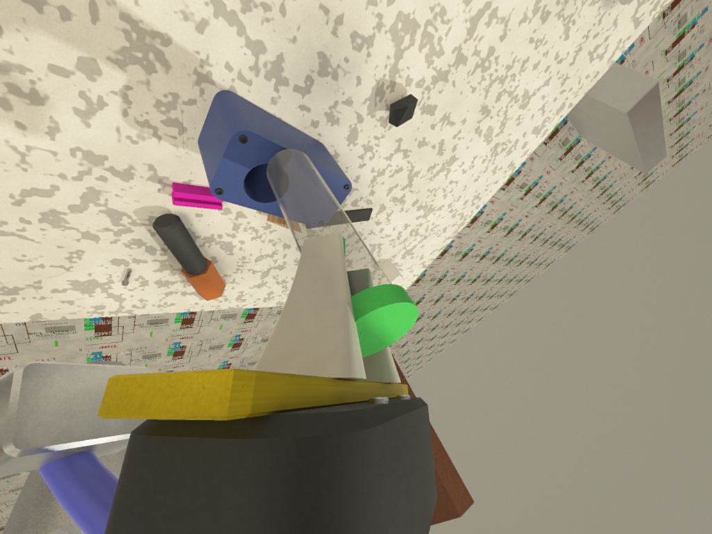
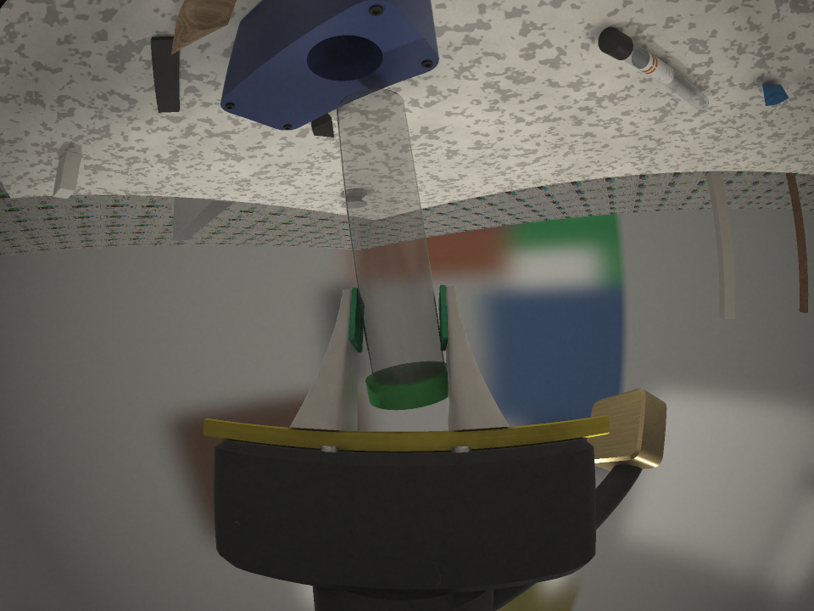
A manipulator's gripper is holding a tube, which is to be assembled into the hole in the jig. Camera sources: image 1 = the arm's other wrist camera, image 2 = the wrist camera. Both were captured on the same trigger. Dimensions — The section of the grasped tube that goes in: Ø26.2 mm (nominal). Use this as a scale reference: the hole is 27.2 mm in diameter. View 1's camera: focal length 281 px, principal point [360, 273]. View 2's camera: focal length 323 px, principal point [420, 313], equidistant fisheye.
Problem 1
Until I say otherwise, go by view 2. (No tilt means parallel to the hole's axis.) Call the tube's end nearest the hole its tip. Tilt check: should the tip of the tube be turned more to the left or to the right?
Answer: right
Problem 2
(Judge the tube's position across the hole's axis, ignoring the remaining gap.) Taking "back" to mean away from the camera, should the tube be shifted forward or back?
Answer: forward
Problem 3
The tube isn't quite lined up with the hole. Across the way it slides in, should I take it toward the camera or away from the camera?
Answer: toward
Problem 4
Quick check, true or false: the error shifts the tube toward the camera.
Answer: False
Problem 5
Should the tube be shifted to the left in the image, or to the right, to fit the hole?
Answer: It should be shifted to the left.
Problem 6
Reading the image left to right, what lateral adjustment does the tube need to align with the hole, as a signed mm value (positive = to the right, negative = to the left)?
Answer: -9 mm
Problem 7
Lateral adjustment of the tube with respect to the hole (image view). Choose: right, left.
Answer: Left
